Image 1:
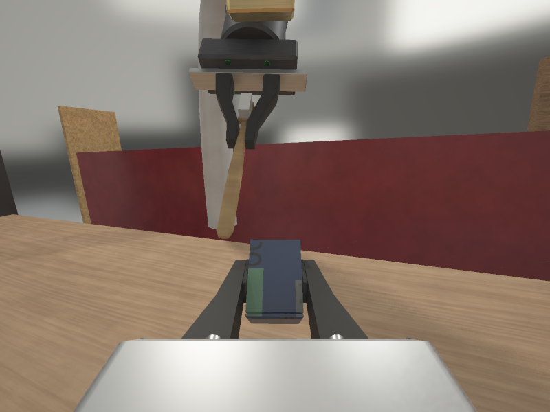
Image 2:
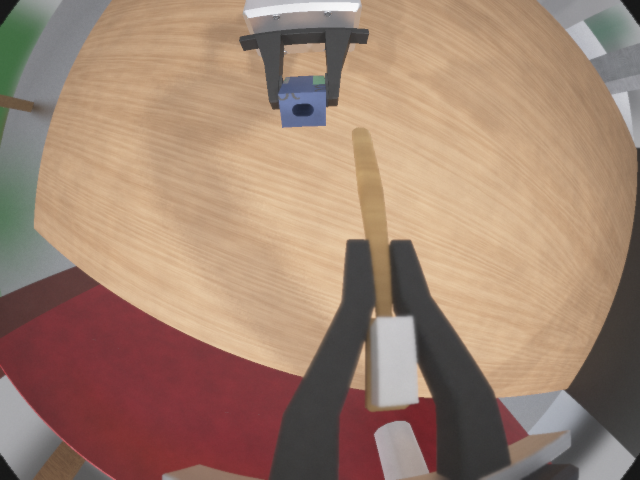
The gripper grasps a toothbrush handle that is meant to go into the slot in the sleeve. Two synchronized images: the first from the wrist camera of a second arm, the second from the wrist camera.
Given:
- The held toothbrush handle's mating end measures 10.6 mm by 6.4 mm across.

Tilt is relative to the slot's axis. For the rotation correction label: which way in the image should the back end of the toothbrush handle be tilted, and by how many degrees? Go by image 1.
Left, 3°
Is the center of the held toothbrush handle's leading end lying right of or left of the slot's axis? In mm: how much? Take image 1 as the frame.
30.9 mm left
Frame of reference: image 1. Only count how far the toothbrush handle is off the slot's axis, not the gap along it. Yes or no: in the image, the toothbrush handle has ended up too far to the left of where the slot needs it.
Yes
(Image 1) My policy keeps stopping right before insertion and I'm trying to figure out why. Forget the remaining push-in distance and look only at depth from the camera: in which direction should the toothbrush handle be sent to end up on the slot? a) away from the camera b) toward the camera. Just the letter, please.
b
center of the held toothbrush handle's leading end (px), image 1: [223, 237]
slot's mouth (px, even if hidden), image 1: [275, 247]
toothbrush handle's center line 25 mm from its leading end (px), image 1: [229, 203]
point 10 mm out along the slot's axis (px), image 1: [275, 231]
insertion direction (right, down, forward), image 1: [-0.01, 0.86, -0.52]
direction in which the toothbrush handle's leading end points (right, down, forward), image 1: [-0.06, 0.85, -0.52]
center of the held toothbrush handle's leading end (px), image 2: [360, 130]
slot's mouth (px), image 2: [302, 110]
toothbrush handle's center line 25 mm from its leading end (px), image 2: [364, 154]
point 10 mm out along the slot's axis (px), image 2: [302, 117]
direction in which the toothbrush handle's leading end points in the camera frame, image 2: [0.04, -0.81, 0.58]
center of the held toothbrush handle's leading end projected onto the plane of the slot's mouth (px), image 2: [357, 122]
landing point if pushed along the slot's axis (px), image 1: [221, 252]
